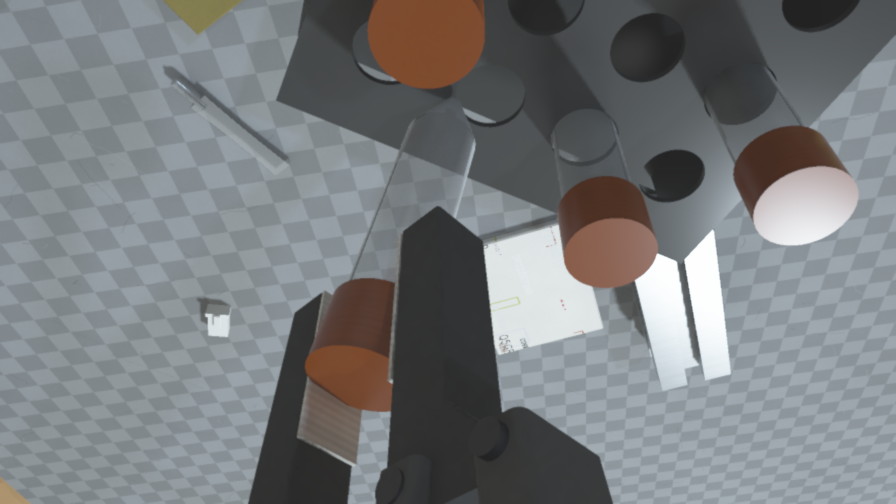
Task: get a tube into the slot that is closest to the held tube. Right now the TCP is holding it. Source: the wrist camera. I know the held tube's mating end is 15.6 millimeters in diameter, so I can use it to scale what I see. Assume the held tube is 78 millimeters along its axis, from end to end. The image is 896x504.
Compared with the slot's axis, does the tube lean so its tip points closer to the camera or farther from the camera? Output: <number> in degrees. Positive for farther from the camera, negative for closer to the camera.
-5
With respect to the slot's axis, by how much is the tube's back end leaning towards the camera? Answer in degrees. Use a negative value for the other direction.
-5
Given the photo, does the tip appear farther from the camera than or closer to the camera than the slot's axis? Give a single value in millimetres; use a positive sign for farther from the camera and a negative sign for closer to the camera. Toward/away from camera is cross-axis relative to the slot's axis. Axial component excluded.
0.6
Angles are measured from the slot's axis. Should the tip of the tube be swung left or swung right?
It should be swung left.
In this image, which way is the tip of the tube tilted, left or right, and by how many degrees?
Right, 10 degrees
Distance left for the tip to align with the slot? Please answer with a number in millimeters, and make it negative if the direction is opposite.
-8.8
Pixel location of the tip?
(453, 104)
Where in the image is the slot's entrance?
(490, 97)
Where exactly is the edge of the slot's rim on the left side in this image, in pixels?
(455, 97)
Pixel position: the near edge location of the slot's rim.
(490, 64)
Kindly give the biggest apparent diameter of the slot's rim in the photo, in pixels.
70 px
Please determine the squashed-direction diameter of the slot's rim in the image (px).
62 px
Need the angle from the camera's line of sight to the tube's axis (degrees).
37°
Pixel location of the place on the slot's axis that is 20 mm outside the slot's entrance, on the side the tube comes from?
(492, 143)
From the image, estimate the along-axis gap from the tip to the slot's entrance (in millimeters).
2.3 mm
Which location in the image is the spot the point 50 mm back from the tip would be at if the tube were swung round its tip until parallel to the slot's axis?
(448, 242)
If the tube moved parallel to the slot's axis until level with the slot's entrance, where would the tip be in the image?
(453, 99)
